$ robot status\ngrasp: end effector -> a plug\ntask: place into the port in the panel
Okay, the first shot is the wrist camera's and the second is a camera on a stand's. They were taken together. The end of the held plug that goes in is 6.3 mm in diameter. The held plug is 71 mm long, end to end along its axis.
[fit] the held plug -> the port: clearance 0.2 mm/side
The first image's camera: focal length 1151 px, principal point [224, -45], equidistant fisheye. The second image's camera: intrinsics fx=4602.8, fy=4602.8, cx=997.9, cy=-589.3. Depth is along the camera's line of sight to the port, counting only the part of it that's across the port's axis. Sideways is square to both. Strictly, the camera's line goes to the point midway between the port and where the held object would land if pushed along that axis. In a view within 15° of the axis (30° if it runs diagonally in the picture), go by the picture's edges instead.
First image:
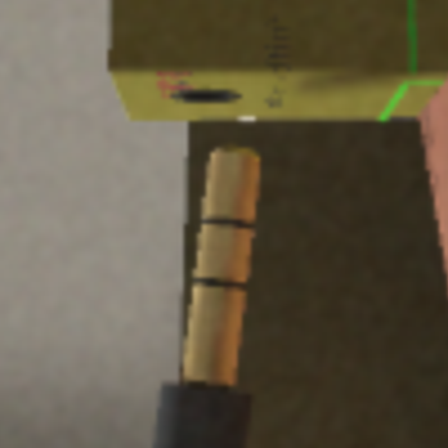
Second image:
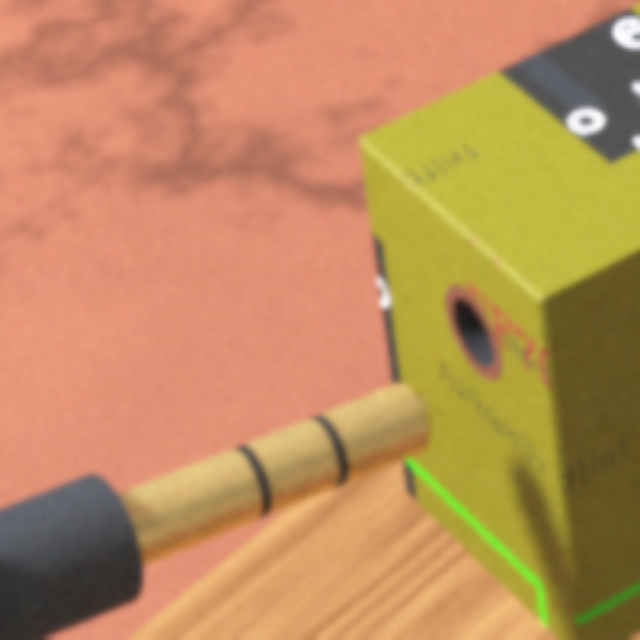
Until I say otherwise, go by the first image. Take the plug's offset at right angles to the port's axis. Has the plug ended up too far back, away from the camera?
No
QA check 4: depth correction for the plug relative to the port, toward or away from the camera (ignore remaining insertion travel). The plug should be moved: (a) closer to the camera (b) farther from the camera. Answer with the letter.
b
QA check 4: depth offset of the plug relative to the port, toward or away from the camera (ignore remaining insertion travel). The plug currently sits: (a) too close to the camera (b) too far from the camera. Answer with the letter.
a
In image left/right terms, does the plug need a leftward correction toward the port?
Yes
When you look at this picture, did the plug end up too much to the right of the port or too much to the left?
right
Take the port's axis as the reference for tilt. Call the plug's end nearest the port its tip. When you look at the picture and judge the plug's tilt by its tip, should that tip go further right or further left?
The tip should go further left.
